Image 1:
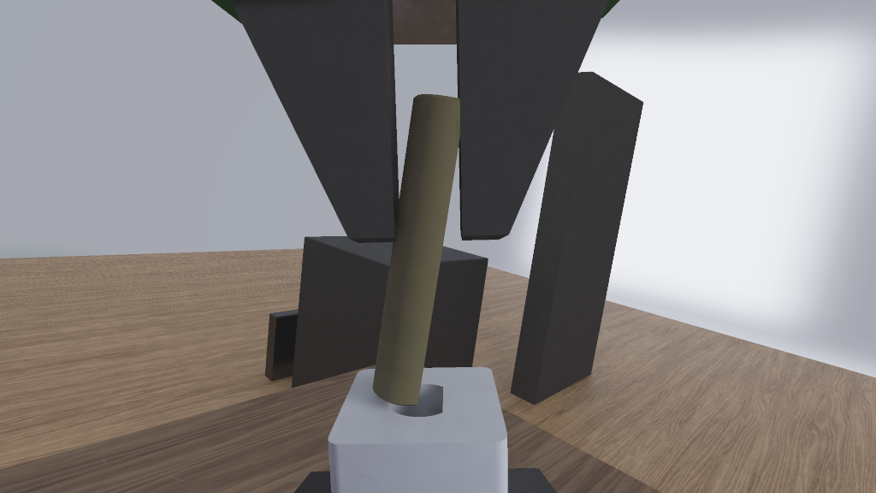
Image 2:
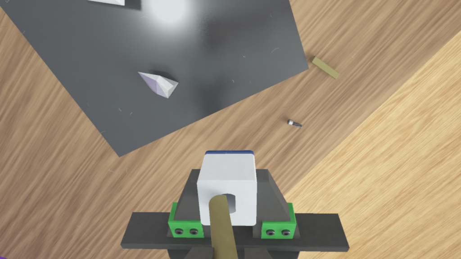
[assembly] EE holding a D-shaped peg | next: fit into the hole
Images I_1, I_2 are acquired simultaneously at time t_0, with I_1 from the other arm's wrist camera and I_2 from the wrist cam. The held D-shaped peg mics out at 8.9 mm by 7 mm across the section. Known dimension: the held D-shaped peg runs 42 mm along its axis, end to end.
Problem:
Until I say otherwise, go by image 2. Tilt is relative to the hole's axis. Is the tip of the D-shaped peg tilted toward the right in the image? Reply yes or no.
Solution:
no

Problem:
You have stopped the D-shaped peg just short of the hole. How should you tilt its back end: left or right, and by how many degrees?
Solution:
Left, 10°

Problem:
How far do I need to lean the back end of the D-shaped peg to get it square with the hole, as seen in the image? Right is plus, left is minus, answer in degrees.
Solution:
-10°

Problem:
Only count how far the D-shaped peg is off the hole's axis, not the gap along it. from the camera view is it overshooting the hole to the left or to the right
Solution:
to the left

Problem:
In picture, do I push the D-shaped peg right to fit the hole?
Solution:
Yes
